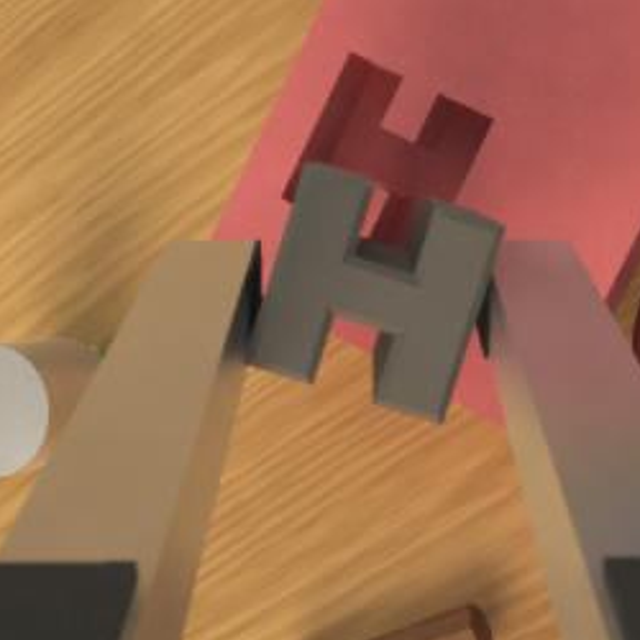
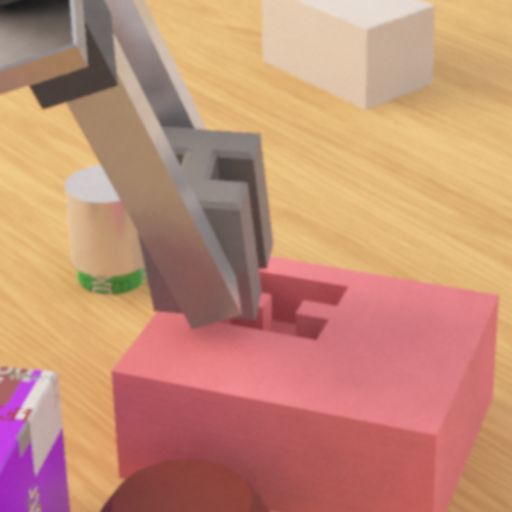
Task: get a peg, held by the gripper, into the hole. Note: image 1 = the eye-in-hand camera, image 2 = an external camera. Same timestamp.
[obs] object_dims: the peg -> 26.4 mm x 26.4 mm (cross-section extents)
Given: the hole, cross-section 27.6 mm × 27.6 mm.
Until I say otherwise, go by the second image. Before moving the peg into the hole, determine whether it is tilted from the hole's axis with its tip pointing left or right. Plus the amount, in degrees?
right, 4°
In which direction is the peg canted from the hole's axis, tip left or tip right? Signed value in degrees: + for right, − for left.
+4
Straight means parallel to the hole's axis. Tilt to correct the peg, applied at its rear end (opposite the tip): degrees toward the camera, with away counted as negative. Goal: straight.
-17°
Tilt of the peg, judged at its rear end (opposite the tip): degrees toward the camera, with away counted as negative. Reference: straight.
17°
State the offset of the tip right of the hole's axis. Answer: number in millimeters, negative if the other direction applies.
-17.7
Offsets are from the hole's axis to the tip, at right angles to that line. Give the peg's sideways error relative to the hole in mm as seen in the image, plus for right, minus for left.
-17.7 mm
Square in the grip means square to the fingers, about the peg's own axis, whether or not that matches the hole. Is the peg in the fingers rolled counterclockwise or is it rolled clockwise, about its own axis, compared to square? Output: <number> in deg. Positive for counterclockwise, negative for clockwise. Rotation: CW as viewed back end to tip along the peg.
-18
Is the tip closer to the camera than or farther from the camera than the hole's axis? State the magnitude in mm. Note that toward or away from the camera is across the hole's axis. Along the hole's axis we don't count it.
closer, 2.5 mm
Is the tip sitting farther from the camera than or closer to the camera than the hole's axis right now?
closer
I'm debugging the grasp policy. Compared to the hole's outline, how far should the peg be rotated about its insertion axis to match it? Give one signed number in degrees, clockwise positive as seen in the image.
9°
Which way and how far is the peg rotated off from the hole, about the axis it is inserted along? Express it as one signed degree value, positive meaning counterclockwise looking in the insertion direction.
+9°
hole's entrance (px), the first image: (384, 159)
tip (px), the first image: (373, 265)
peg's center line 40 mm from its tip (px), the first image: (374, 294)
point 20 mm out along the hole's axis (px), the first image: (348, 146)
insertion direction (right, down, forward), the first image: [0.27, 0.04, 0.96]
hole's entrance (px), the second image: (283, 303)
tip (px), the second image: (215, 280)
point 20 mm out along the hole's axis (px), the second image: (282, 238)
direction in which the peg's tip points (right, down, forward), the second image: [0.07, 0.69, 0.72]
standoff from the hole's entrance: 9.4 mm
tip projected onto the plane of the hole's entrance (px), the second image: (216, 310)
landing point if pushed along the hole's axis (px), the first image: (388, 266)
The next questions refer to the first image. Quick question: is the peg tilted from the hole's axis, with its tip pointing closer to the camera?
no
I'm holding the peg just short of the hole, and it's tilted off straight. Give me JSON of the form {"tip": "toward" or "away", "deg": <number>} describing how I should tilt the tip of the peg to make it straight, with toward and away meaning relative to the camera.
{"tip": "toward", "deg": 17}
